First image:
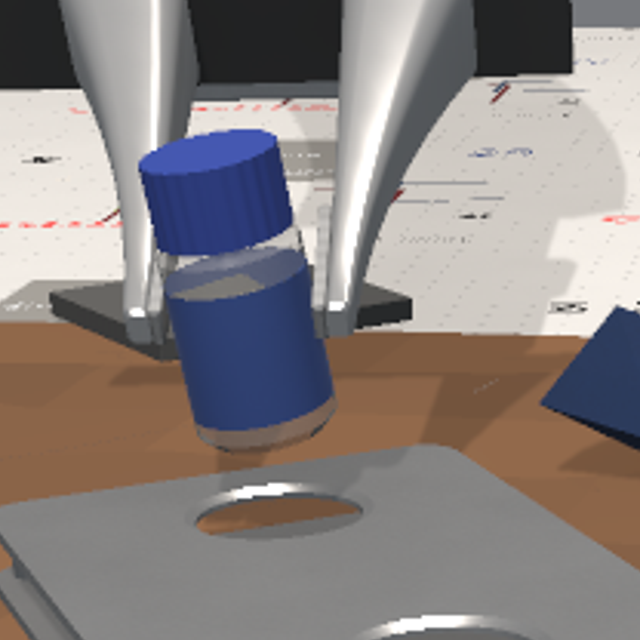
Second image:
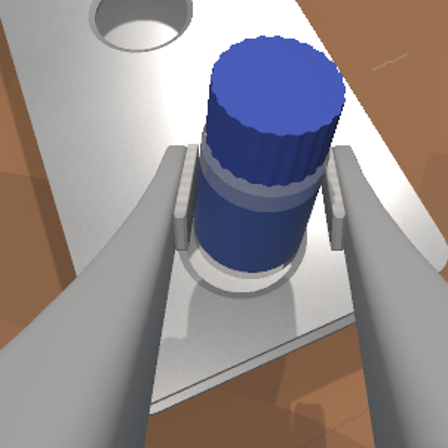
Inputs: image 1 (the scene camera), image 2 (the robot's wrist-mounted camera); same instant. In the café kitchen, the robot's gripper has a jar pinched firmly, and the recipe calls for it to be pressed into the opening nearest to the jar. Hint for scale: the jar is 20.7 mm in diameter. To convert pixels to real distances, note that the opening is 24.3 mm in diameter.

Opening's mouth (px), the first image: (279, 510)
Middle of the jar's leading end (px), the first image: (269, 430)
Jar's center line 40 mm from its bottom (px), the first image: (211, 170)
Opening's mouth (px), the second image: (242, 234)
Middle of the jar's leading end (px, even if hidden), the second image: (246, 234)
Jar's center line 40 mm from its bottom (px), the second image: (276, 95)
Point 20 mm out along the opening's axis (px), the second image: (239, 191)
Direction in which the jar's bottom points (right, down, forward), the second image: [-0.12, 0.64, 0.76]
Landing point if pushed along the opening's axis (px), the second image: (247, 255)
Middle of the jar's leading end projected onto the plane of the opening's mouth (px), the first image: (274, 501)
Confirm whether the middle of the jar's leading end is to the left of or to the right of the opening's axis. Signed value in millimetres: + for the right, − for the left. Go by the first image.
-0.6
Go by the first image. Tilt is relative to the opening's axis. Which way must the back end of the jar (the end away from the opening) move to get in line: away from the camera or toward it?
Away from the camera
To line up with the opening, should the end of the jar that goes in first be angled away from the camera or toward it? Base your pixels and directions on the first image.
toward
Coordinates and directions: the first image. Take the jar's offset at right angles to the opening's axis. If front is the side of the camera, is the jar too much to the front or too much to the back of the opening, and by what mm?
Too much to the back, 4.7 mm.
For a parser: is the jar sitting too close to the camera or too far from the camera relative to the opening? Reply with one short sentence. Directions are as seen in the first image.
It is too far from the camera.
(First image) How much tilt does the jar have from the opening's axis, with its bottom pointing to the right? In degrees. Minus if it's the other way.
8
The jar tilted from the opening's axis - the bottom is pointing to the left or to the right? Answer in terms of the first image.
Right
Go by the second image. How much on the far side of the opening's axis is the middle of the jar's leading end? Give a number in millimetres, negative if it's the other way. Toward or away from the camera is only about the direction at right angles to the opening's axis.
-4.7
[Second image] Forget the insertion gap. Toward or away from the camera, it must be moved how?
Away from the camera
